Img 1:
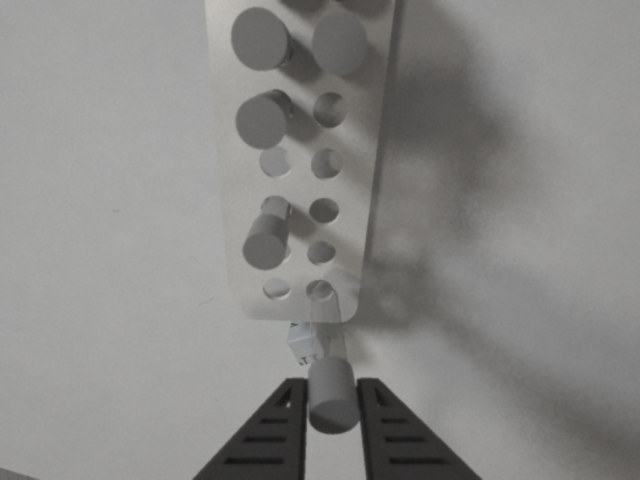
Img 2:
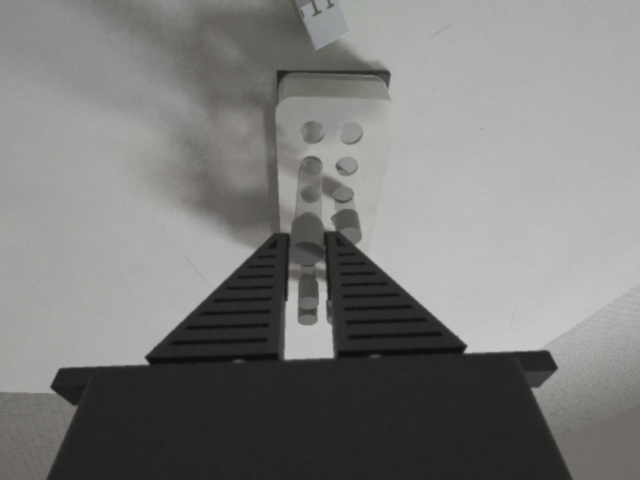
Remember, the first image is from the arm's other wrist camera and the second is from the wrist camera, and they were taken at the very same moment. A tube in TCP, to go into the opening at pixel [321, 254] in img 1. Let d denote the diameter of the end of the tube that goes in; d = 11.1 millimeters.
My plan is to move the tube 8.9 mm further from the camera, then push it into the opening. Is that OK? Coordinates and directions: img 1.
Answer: Not yet. That move goes the wrong way. Tilt the tube's tail end 2.6° to the left, pivoting on its tip. Shift the tube 8.9 mm nearer to the camera. Then push it straight in.
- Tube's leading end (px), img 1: [322, 283]
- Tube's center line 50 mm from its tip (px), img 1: [331, 379]
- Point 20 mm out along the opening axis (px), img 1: [321, 280]
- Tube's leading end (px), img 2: [310, 160]
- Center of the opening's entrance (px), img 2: [311, 165]
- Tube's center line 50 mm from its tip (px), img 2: [307, 231]
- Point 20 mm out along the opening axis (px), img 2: [311, 188]
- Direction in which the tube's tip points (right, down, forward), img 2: [0.01, -0.72, 0.69]
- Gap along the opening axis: 9.2 mm
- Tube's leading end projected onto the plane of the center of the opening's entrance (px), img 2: [310, 151]
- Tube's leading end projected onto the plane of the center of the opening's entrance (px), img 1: [322, 271]
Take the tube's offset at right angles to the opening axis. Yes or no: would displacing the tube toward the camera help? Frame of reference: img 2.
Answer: No
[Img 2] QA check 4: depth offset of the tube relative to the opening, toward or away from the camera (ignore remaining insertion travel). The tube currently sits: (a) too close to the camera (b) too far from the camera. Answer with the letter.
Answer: a
